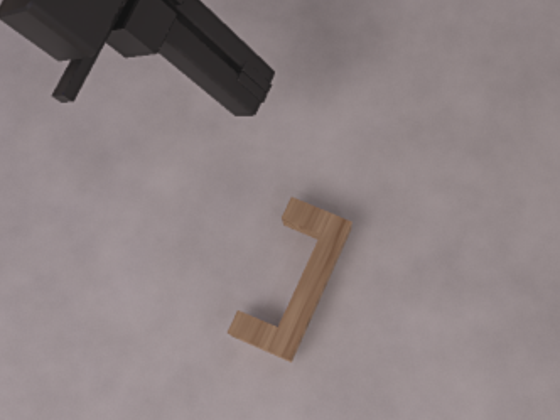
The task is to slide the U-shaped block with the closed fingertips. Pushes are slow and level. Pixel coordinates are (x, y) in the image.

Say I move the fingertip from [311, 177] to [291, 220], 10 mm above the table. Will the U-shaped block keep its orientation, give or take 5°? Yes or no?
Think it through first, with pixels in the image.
In the image, it goes mostly down.
The center of mass is at [299, 282].
The push's line passes left of the center of mass.
Pushing down, left of the center of mass, turns it counterclockwise.
Answer: No
